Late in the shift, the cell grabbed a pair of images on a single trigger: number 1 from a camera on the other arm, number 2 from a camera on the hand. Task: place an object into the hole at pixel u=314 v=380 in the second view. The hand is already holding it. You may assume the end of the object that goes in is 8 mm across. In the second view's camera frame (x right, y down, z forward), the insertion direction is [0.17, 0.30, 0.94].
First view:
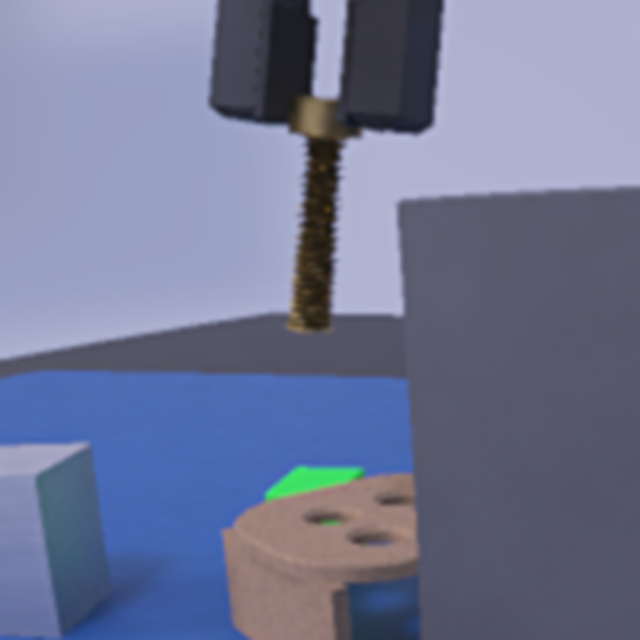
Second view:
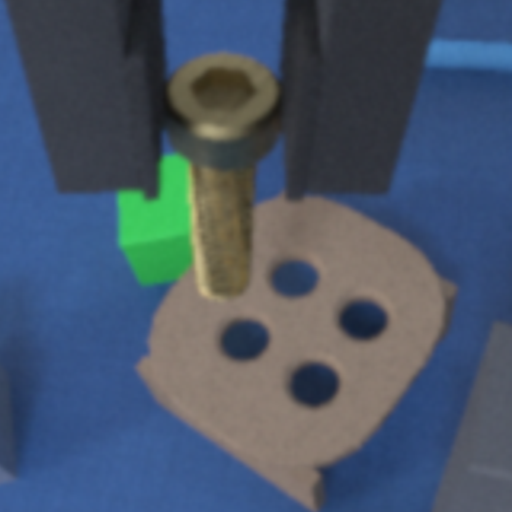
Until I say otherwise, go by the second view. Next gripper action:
Swing the object's tail end 9° to the left, pivoting on its tip. Move the object 10.1 mm to the right and 4.2 mm nearer to the camera. Then slide it straight in.
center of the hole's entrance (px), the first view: [378, 534]
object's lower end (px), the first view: [309, 329]
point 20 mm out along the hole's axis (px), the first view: [371, 420]
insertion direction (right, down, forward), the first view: [0.08, 0.97, 0.23]
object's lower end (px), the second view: [222, 278]
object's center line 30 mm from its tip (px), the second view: [223, 142]
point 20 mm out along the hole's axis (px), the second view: [306, 332]
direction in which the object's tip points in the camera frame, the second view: [0.01, 0.32, 0.95]
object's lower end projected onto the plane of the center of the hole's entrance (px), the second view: [254, 372]
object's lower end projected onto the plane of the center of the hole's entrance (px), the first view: [325, 527]
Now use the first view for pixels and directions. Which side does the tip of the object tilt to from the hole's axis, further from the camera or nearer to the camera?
further
